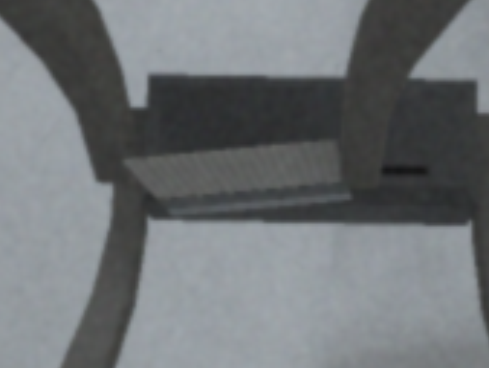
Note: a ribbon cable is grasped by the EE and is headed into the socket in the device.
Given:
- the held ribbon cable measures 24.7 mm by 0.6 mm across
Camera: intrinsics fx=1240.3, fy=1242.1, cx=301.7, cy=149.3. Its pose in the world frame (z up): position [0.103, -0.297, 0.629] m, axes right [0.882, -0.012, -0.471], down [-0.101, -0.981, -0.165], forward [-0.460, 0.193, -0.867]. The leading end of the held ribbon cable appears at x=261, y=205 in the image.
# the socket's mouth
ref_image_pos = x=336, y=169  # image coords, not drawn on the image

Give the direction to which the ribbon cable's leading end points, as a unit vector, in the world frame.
[-0.38, -0.07, -0.92]
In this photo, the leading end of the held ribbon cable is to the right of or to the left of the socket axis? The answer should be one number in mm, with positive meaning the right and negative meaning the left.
-10.4
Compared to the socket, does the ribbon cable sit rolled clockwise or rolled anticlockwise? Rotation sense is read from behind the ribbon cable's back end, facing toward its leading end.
anticlockwise
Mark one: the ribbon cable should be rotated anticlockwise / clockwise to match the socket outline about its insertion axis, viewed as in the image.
clockwise
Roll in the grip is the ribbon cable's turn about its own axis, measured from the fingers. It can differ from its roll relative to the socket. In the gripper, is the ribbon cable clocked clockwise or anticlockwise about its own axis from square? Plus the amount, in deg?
5° anticlockwise
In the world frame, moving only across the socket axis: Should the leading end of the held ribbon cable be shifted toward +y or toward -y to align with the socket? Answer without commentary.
+y
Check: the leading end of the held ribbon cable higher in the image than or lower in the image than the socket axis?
lower
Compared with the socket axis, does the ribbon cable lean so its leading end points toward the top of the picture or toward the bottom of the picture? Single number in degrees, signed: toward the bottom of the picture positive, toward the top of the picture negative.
0
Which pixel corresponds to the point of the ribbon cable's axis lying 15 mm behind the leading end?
x=246, y=179
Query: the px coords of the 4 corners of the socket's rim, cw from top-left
x=245, y=163, x=427, y=166, x=427, y=175, x=245, y=172
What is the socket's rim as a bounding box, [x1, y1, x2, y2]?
[245, 163, 427, 175]
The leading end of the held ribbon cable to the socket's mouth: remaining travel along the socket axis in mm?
Hard to tell from nearly end-on: about 0 to 11 mm. A look from the side would settle it.
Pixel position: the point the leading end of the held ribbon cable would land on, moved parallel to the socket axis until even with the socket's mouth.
x=261, y=208
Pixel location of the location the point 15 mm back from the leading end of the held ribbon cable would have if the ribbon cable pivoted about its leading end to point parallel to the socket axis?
x=258, y=180
